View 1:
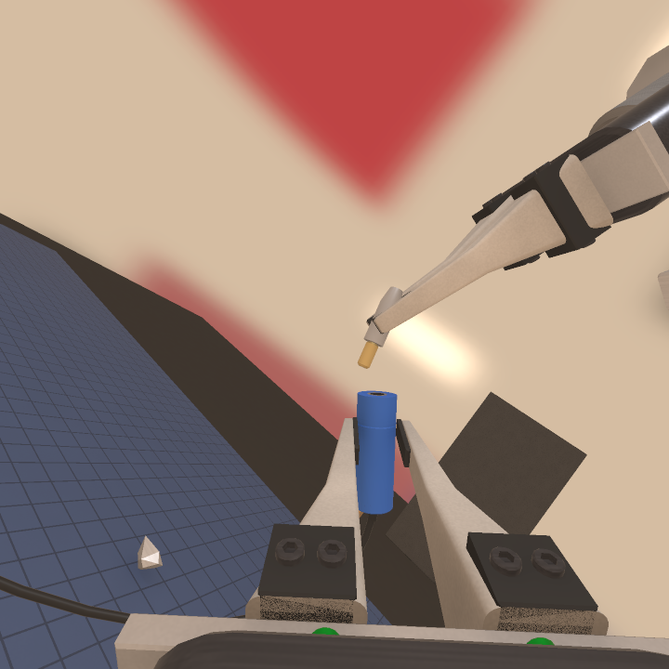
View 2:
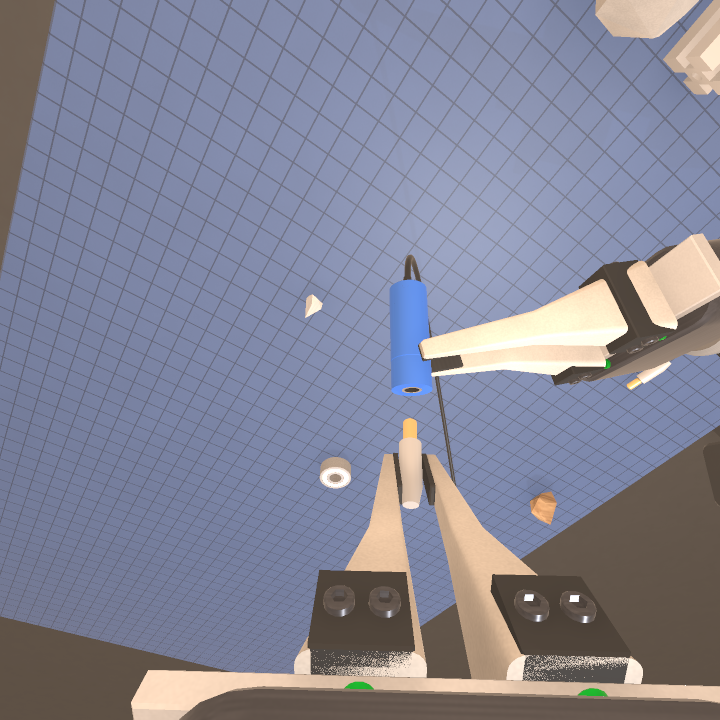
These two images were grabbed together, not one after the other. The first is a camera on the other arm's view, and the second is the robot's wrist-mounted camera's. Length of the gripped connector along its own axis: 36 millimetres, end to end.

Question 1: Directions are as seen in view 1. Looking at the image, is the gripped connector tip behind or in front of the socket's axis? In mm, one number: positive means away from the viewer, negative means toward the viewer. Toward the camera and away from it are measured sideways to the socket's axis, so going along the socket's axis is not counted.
-0.9
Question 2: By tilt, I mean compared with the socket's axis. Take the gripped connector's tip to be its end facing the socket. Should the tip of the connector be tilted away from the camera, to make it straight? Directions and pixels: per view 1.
Yes
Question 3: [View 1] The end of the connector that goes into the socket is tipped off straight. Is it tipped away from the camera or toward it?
toward
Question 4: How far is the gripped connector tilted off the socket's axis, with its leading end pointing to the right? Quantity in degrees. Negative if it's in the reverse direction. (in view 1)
-21
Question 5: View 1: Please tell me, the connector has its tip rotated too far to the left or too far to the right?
Too far to the left.
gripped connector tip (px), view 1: (362, 366)
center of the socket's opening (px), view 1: (377, 394)
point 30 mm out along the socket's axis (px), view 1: (379, 322)
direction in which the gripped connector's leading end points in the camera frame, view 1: [-0.41, 0.91, -0.10]
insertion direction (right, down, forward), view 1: [-0.04, 1.00, 0.01]
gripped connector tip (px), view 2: (409, 421)
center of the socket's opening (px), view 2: (411, 390)
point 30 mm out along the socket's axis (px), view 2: (414, 466)
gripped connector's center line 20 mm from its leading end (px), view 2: (410, 464)
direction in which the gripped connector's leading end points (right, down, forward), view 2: [0.08, -0.71, 0.70]
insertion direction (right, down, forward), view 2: [0.01, -0.93, 0.37]
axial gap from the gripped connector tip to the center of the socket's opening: 11.1 mm
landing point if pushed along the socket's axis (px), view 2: (408, 394)
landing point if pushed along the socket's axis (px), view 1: (361, 393)
